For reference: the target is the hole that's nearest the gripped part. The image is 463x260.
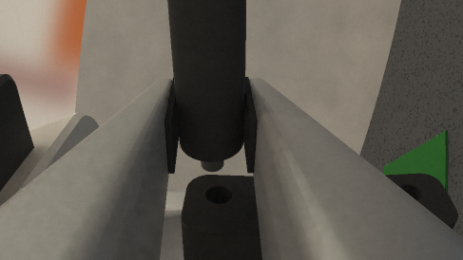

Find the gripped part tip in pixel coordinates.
(212, 164)

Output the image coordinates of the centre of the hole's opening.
(219, 194)

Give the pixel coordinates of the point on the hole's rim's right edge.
(232, 194)

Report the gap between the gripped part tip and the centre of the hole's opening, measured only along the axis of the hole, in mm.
5.2 mm

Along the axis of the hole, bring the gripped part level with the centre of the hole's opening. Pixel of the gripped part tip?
(212, 184)

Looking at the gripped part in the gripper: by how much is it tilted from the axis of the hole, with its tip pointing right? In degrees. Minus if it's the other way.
1

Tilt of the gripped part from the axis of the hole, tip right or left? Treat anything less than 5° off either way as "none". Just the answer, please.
none

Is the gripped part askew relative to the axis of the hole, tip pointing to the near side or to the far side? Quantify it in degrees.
far side, 6°

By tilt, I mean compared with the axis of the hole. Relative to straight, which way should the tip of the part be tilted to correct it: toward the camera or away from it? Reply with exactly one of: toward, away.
toward

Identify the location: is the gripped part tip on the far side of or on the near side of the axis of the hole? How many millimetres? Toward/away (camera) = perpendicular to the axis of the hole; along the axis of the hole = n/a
far side, 3.1 mm

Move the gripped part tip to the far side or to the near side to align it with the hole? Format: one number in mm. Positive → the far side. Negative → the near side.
-3.1
